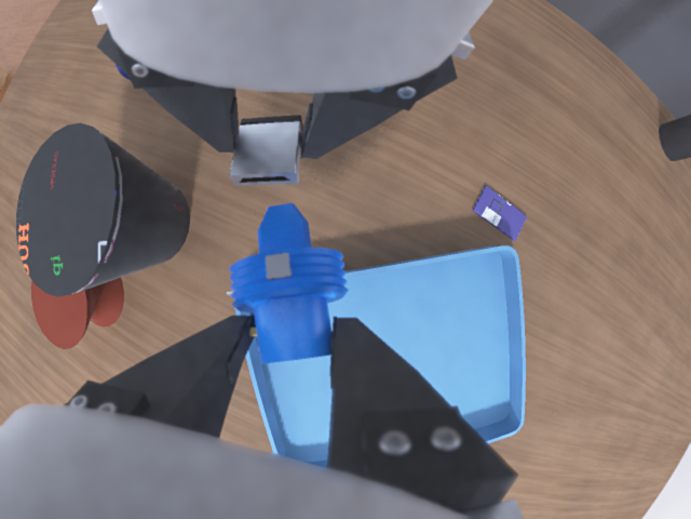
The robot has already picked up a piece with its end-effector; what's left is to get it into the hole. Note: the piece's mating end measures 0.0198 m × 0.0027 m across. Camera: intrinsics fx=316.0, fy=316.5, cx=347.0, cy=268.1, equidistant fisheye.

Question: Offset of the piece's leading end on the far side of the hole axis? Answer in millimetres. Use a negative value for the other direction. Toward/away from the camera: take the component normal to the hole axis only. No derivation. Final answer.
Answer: 3.7
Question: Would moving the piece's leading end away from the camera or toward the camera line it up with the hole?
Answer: Toward
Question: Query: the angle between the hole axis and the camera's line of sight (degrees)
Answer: 60°
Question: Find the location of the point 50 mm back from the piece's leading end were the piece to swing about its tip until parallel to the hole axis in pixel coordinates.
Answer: (272, 338)
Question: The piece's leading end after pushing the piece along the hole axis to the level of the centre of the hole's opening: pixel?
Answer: (282, 185)
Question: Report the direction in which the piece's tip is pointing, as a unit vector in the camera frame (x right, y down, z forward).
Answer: [-0.16, -0.95, 0.26]
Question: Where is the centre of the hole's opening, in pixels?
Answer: (263, 179)
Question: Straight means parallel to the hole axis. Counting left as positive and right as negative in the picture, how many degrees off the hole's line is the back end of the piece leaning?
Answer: -9°
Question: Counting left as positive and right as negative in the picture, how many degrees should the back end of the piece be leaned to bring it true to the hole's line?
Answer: 9°
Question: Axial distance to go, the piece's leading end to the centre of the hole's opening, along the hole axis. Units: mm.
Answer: 8.8 mm
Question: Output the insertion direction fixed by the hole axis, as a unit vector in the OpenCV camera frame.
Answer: [0.00, -0.97, 0.26]
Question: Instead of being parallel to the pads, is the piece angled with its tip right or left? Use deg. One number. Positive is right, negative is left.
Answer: -9
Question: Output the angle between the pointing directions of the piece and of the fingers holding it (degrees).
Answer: 55°
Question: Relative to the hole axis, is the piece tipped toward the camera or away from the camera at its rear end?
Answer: Toward
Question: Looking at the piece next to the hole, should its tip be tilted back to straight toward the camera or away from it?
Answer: Its tip should be tilted back toward the camera.
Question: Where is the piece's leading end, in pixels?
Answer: (280, 205)
